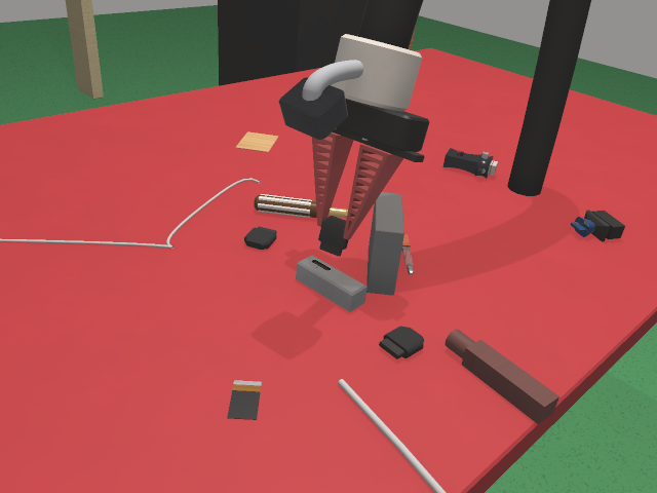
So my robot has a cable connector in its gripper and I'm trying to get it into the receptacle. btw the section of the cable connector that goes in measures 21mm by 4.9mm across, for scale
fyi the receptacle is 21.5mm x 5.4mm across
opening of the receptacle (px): (321, 265)
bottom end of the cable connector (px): (330, 252)
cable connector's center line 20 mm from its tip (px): (335, 231)
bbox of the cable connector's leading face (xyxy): [319, 248, 340, 256]
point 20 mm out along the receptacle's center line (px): (322, 246)
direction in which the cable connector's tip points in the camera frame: [-0.24, 0.92, 0.31]
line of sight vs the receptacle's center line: 57°
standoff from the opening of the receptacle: 10.1 mm
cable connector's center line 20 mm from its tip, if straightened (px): (331, 233)
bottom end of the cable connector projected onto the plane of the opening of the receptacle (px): (329, 261)
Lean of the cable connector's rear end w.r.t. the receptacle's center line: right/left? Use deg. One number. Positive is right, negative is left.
9
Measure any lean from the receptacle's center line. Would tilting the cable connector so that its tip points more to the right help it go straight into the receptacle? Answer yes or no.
yes
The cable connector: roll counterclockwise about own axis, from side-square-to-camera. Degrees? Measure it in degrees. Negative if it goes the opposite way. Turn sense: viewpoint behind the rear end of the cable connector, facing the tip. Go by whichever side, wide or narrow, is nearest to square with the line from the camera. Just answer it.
-21
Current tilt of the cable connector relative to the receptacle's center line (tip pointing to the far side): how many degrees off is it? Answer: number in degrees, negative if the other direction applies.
-14
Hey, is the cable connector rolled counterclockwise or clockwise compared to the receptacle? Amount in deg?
counterclockwise, 15°
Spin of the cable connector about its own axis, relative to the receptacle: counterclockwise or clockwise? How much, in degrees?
counterclockwise, 15°
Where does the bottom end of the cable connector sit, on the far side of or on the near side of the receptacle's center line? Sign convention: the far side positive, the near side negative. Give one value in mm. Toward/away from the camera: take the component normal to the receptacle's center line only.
7.2
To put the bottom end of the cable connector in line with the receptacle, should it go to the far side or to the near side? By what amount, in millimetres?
near side, 7.2 mm
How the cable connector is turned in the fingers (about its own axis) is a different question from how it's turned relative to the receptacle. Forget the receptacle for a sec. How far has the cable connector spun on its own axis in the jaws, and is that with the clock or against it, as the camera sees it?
15 degrees against the clock
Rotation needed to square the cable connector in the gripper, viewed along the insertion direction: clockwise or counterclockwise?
Clockwise
